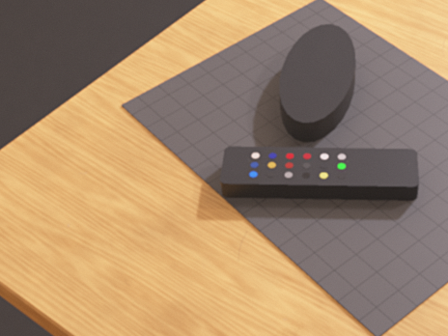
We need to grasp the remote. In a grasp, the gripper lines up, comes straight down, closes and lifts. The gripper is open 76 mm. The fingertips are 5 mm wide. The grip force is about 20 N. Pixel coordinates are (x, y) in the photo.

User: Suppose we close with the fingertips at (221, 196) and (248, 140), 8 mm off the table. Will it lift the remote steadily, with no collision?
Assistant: Yes
